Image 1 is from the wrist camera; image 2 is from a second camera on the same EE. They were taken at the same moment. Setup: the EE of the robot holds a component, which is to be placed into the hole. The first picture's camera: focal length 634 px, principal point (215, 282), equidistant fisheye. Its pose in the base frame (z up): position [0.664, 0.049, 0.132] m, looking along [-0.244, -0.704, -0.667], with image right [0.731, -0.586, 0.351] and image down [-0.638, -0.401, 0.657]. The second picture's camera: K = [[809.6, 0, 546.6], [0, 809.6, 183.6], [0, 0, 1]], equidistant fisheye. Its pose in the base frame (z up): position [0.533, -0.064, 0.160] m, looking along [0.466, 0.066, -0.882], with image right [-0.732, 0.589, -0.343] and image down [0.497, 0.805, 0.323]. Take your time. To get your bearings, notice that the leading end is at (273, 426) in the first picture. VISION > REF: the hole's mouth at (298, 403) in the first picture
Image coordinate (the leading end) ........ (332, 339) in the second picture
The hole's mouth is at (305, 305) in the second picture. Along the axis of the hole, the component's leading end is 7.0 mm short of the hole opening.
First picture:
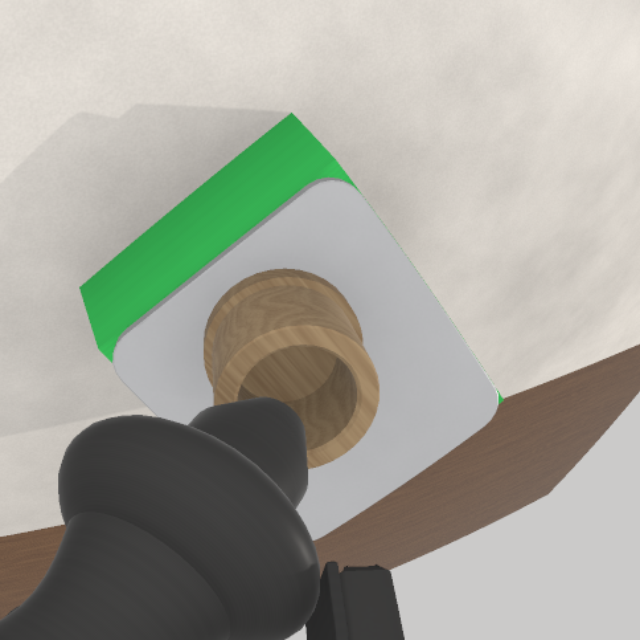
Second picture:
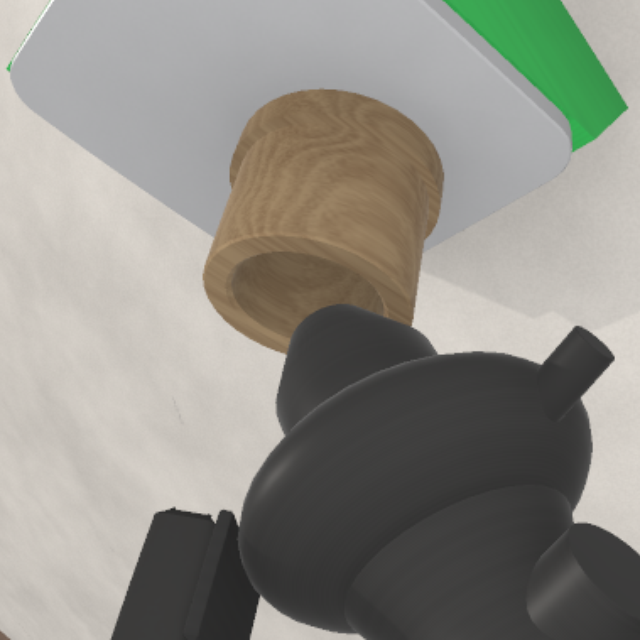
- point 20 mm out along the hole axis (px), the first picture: (313, 458)
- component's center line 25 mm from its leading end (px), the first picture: (208, 508)
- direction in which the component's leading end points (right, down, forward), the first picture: [0.51, -0.41, 0.75]
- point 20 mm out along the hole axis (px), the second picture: (281, 414)
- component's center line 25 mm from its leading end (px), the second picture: (396, 457)
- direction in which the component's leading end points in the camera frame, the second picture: [-0.52, -0.50, 0.69]
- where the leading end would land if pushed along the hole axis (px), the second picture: (339, 303)
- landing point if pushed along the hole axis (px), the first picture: (270, 408)

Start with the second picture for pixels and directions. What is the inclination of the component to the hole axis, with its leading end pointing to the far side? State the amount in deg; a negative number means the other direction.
+20

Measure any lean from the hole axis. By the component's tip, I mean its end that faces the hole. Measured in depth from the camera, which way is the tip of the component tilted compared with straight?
Away from the camera

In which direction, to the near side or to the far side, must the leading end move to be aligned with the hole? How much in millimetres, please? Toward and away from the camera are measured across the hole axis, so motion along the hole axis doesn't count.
2.9 mm to the far side

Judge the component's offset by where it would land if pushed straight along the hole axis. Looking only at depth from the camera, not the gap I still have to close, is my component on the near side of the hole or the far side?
It's on the near side.

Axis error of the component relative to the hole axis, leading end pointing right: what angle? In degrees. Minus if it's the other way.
-27

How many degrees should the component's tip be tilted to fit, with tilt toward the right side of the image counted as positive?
27°
